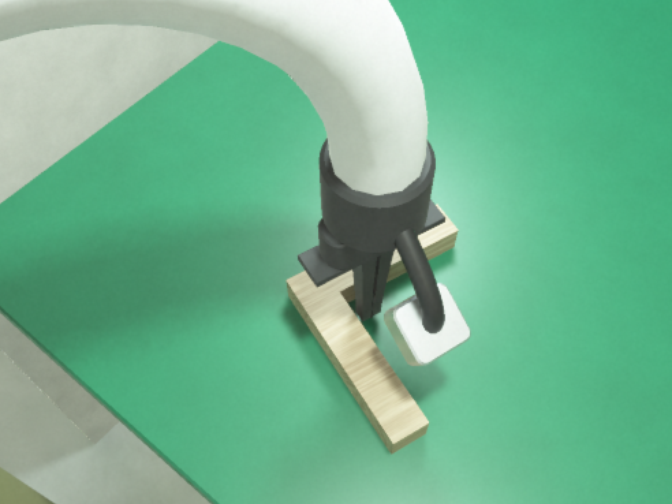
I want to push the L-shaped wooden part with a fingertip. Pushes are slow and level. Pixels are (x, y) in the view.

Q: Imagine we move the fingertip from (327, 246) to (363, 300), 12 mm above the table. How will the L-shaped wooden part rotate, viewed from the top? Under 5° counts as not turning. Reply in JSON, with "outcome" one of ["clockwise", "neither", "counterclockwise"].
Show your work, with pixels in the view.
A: In the view, it goes mostly down.
The center of mass is at (369, 311).
The push's line passes through the center of mass.
Pushing down, through the center of mass, slides it with almost no turn.
Answer: {"outcome": "neither"}
